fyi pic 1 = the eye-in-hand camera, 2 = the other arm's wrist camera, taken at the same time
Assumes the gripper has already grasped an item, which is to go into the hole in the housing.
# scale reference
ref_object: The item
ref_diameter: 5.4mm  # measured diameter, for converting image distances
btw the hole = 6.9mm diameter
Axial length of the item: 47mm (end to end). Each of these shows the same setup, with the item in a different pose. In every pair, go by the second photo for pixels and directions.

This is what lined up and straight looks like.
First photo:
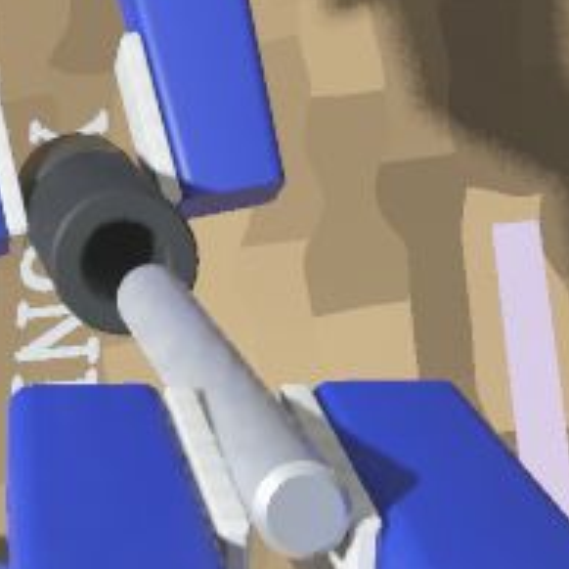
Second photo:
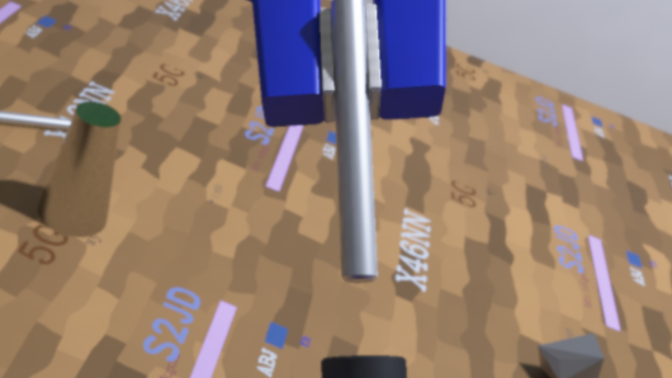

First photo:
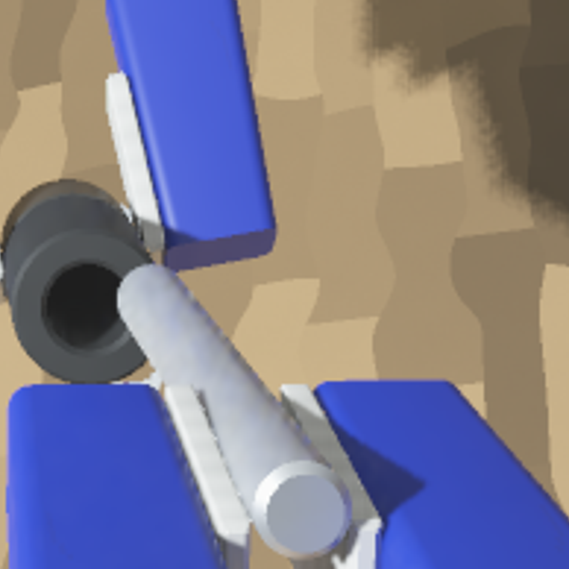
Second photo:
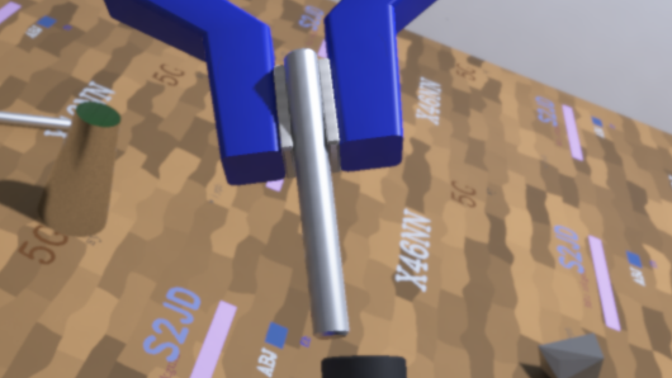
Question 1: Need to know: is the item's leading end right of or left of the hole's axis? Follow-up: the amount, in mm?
left, 4.5 mm
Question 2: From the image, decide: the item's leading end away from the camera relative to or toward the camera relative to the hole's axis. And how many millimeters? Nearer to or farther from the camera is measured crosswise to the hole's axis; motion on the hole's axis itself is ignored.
toward, 1.5 mm
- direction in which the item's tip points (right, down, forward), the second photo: [0.06, 0.96, -0.26]
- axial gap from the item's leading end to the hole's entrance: 3.0 mm

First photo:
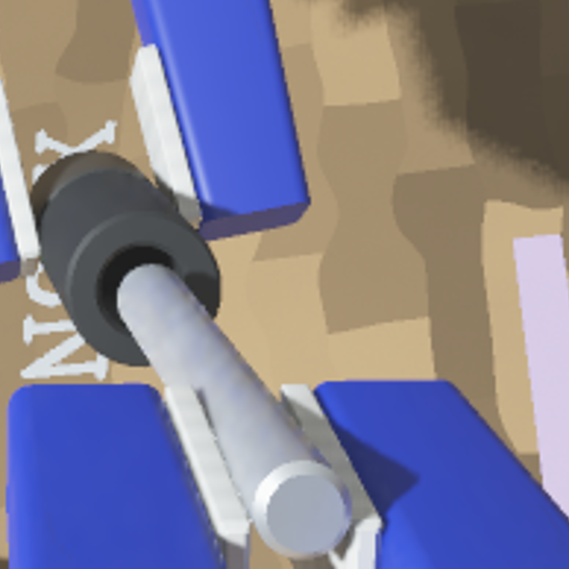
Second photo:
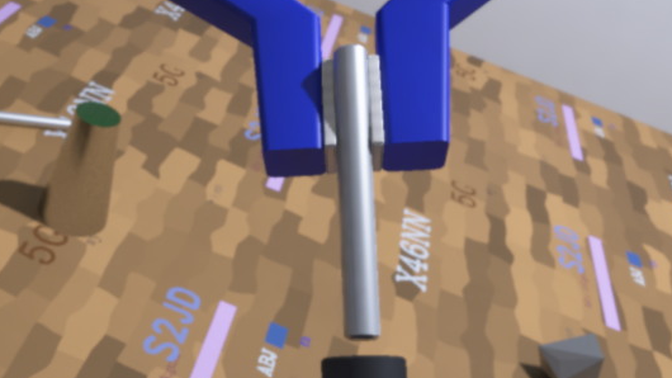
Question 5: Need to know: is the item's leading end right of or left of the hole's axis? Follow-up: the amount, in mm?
0.0 mm
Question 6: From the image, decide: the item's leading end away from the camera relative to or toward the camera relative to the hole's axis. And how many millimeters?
toward, 0.1 mm
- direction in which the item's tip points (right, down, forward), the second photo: [0.00, 0.98, -0.20]
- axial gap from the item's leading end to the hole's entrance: 2.7 mm

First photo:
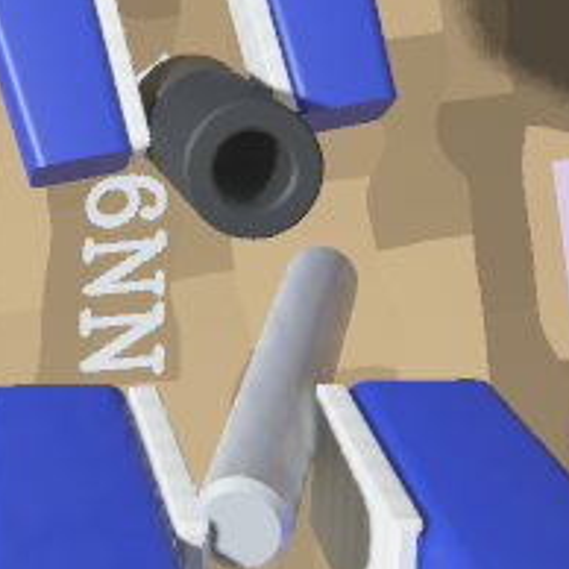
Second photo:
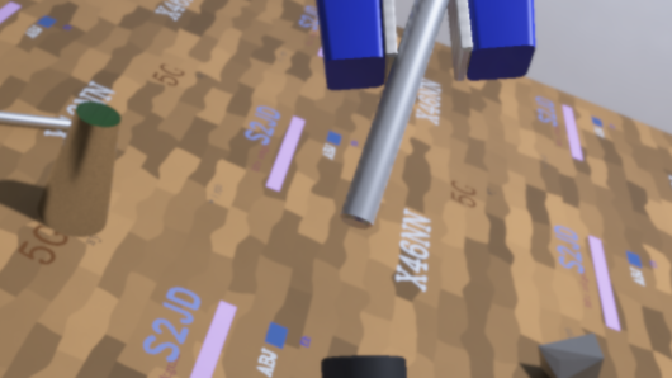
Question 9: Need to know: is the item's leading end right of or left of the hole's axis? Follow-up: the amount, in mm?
left, 0.3 mm
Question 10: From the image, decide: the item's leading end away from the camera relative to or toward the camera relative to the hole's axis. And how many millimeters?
away, 4.0 mm
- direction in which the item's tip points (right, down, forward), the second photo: [-0.35, 0.92, -0.18]
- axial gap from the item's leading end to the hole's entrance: 21.5 mm
